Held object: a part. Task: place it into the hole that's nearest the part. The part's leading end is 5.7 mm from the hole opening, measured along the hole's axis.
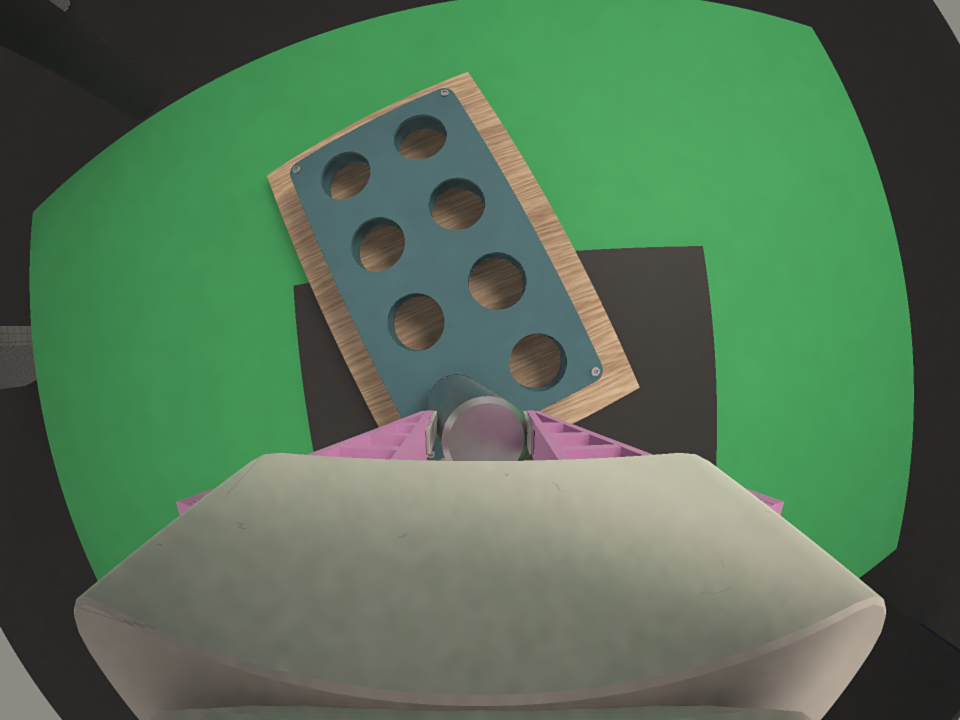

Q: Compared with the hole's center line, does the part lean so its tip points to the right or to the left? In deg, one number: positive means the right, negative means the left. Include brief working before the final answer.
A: Tip at [455, 402]
50 mm back along its center line: [471, 422]
If it were straight, that would be at [448, 422]
The difference has a component of 23.5 px to the right
At about 2.47 px/mm, that's 23.5 / 2.47 = 9.5 mm
Its rear end leans asin(9.5 / 50) = 11° that way, so its tip points to the left
So: -11
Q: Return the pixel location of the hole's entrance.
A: [456, 403]
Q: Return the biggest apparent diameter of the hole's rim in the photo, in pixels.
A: 58 px
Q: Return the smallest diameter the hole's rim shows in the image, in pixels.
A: 57 px
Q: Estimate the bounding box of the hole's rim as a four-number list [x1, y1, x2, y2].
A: [428, 374, 485, 431]
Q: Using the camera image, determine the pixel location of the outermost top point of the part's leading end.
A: [455, 378]
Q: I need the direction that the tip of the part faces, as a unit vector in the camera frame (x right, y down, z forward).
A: [-0.19, -0.06, 0.98]
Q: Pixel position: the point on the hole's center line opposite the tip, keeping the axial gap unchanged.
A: [456, 405]
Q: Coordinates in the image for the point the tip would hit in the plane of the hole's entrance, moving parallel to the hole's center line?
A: [456, 401]
